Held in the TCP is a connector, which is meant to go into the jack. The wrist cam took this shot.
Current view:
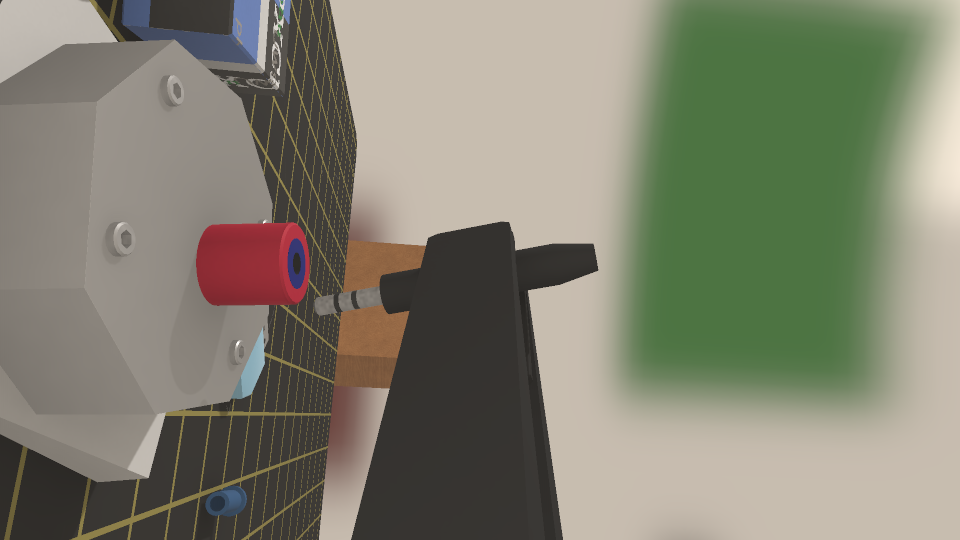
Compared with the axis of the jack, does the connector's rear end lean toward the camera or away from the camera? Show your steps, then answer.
If it were straight, the connector would be seen about 72° from end-on
It's seen about 66° from end-on
Its rear end leans 72 - 66 = 6° toward the camera, so its tip points away from the camera
=> Toward
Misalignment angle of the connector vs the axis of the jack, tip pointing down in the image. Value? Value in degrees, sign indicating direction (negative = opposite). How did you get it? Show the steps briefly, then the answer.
Tip at (316, 306)
50 mm back along its center line: (580, 260)
If it were straight, that would be at (583, 303)
The difference has a component of 43.3 px up in the image
At about 5.55 px/mm, that's 43.3 / 5.55 = 7.8 mm
Its rear end leans asin(7.8 / 50) = 9° that way, so its tip points down in the image
=> +9
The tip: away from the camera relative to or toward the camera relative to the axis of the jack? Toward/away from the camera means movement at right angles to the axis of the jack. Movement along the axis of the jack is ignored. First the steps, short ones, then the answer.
Tip at (316, 306), jack at (296, 263)
Gap along the axis ≈ 2.0 mm
Pushed straight in, it lands at (305, 307)
Its miss has a component of 8.8 px away from the camera
Scale that way ≈ 1.85 px/mm
Offset = 8.8 / 1.85 = 4.8 mm
=> Away
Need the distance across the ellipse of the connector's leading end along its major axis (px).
13 px
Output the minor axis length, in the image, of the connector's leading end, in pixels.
5 px
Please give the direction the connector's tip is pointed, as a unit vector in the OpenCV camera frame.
[-0.97, 0.17, 0.16]
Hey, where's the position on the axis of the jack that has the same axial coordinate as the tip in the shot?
(307, 263)
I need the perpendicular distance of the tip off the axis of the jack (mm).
9.4 mm
